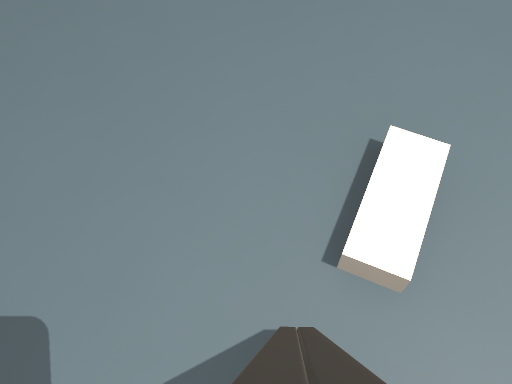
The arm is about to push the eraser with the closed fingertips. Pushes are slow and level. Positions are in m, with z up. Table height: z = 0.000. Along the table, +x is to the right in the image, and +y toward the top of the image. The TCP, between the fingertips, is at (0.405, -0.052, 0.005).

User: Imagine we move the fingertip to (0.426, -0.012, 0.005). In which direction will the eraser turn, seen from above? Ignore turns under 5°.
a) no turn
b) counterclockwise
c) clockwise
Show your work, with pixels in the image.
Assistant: The push goes from (296, 349) to (355, 226).
In the image, it goes mostly up.
The center of mass is at (395, 204).
The push's line passes left of the center of mass.
Pushing up, left of the center of mass, turns it clockwise.
Answer: c
